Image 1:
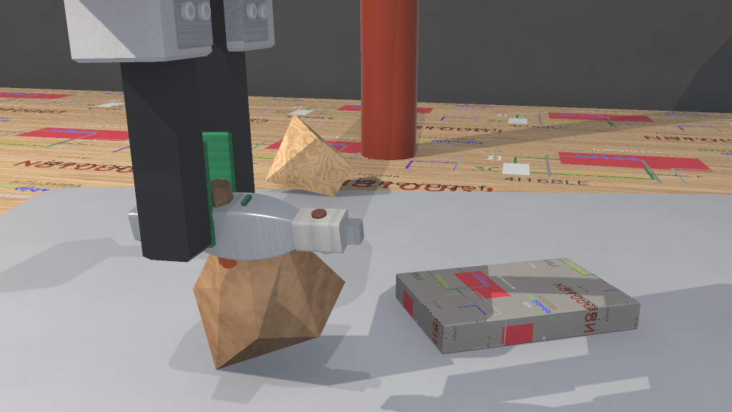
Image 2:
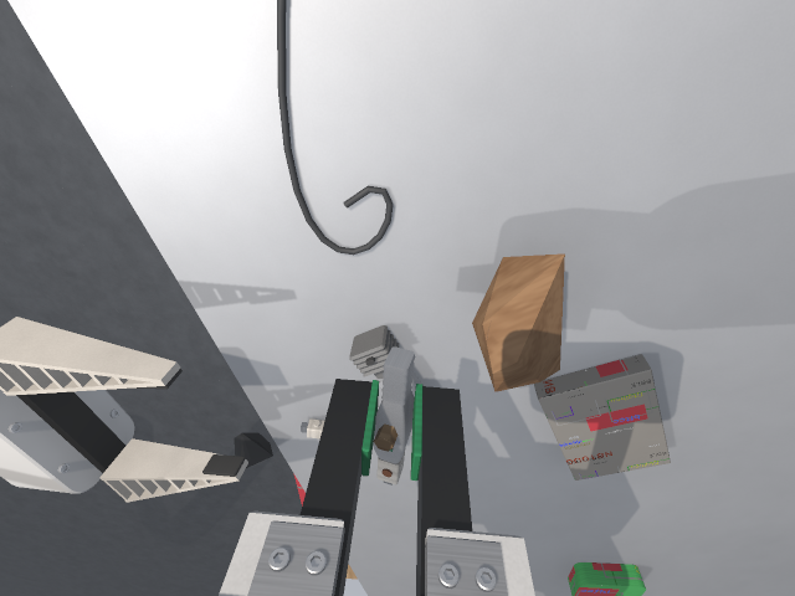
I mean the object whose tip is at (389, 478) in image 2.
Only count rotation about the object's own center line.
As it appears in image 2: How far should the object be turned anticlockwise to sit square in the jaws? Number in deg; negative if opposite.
+14
